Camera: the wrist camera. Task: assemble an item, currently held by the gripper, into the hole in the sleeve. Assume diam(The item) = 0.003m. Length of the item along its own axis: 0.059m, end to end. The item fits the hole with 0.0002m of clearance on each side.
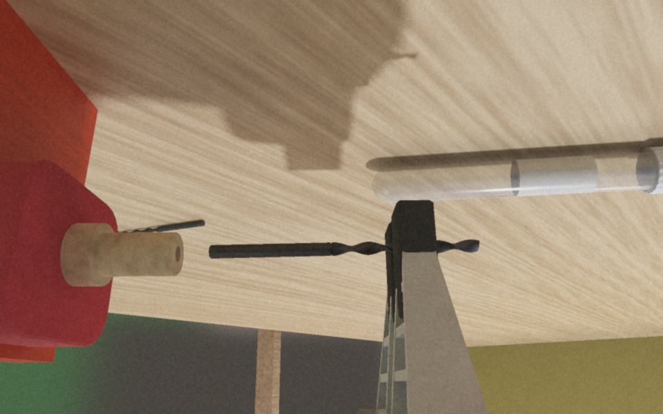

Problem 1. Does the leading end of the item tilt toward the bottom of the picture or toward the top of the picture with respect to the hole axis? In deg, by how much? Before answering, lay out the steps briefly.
Leading end at x=209, y=251
50 mm back along its center line: x=438, y=246
If it were straight, that would be at x=439, y=250
The difference has a component of 3.7 px toward the top of the picture
At about 4.58 px/mm, that's 3.7 / 4.58 = 0.8 mm
Its rear end leans asin(0.8 / 50) = 1° that way, so its leading end points toward the bottom of the picture
So: down, 1°
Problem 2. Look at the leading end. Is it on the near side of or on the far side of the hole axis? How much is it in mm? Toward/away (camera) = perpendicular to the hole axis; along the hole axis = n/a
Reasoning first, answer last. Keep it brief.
Leading end at x=209, y=251, hole at x=177, y=254
Gap along the axis ≈ 6.4 mm
Pushed straight in, it lands at x=180, y=252
Its miss has a component of 2.5 px to the far side
Scale that way ≈ 1.41 px/mm
Offset = 2.5 / 1.41 = 1.8 mm
So: far side, 1.8 mm
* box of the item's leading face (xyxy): [208, 244, 211, 258]
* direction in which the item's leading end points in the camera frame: [-1.00, 0.02, -0.03]
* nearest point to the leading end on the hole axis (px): x=207, y=253
